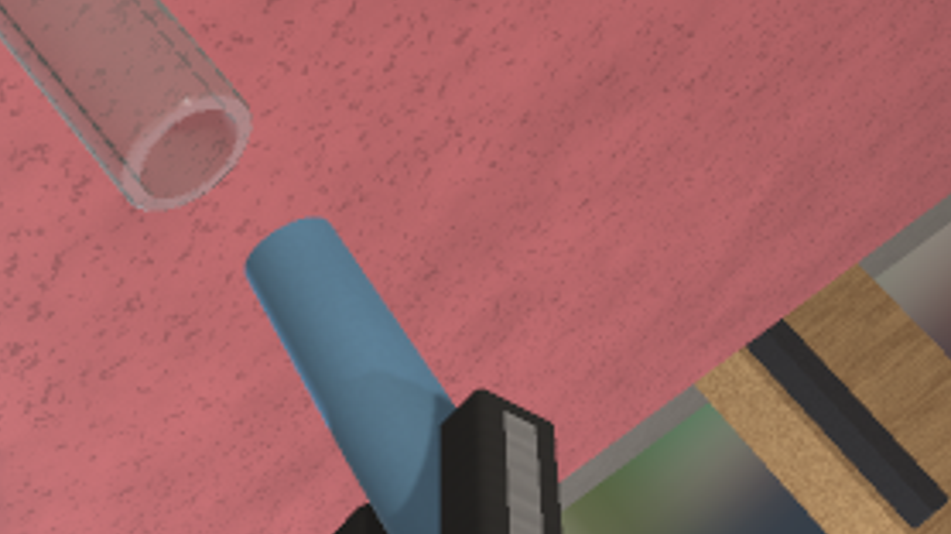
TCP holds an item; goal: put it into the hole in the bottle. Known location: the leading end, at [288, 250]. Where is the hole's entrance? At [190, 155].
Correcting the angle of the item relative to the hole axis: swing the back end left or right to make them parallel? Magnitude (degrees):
right, 7°
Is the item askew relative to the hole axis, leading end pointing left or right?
right
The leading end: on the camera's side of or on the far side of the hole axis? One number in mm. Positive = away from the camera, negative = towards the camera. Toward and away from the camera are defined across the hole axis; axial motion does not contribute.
-3
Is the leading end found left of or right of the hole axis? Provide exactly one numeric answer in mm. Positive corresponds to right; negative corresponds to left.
+2
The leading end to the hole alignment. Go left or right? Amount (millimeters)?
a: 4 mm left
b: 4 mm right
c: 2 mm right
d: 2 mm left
d
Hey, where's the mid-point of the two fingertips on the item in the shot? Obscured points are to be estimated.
[437, 481]
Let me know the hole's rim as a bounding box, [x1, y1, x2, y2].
[140, 109, 238, 199]
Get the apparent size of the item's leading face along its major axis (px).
100 px
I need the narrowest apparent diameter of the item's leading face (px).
47 px
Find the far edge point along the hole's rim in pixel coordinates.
[210, 179]
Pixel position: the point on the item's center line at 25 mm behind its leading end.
[412, 452]
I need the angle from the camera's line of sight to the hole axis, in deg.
57°
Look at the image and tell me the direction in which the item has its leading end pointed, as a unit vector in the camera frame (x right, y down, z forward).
[-0.50, -0.83, 0.23]
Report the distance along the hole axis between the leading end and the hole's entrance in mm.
18 mm
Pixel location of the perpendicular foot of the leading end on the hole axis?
[285, 272]
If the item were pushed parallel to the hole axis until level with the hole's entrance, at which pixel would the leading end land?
[190, 131]
